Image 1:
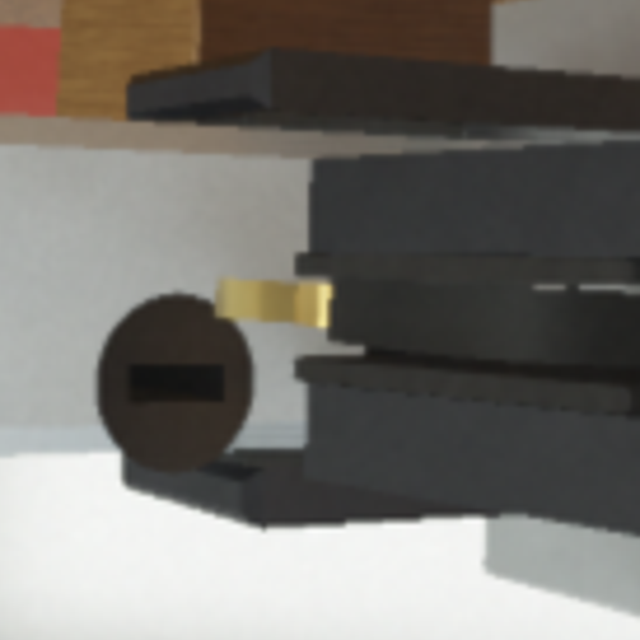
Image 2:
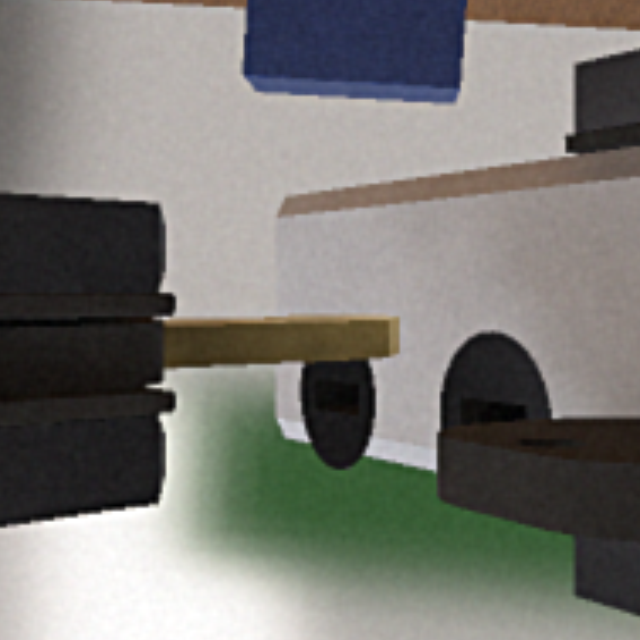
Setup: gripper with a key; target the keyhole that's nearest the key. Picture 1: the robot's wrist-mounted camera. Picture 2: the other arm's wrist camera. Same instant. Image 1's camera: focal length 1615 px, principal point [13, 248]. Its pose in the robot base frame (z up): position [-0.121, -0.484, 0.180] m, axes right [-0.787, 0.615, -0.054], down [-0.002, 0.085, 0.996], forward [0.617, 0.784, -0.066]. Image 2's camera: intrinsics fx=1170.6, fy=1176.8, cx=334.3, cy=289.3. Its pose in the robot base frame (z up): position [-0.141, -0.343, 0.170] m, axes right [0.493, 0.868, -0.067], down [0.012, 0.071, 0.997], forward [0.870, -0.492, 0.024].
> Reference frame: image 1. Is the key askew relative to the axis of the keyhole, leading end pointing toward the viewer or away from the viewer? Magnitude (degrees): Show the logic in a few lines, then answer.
Leading end at [229, 297]
30 mm back along its center line: [523, 319]
If it were straight, that would be at [506, 315]
The difference has a component of 17.4 px away from the viewer
At about 14.59 px/mm, that's 17.4 / 14.59 = 1.2 mm
Its tail end leans asin(1.2 / 30) = 2° that way, so its leading end points toward the viewer
Answer: 2° toward
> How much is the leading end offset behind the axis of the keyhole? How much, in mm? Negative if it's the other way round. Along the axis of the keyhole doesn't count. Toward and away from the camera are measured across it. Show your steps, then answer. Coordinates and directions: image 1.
Image 1: leading end at [229, 297], keyhole at [176, 382]
Image 2: leading end at [389, 334], keyhole at [492, 420]
Let g be the gap along the axis, d the offset away from image 1's camera, and s the offset downward in image 1
s ≈ -6.8 mm
In image 1 it looks 2.8 mm out along the axis: 0.48 g + 0.88 d + 0.05 s = 2.8
In image 2 it looks 7.1 mm out along the axis: 0.78 g - 0.6 d + 0.15 s = 7.1
Solving: g = 9.3 mm, d = -1.5 mm
Answer: -1.5
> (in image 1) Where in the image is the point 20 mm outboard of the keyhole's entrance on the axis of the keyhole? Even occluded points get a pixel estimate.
[320, 407]
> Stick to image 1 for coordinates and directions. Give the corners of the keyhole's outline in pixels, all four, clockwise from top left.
[128, 364], [223, 363], [222, 401], [128, 403]
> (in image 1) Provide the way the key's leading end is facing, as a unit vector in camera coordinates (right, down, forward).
[-0.42, -0.01, 0.91]
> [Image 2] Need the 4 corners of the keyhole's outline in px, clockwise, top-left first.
[460, 396], [527, 405], [527, 445], [460, 433]
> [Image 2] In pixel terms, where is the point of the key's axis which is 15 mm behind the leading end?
[212, 340]
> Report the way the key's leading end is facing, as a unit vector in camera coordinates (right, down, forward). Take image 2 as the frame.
[0.83, -0.01, 0.55]
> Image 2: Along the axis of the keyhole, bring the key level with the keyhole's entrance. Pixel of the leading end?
[486, 331]
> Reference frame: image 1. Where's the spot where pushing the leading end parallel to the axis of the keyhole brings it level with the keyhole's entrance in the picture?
[169, 293]
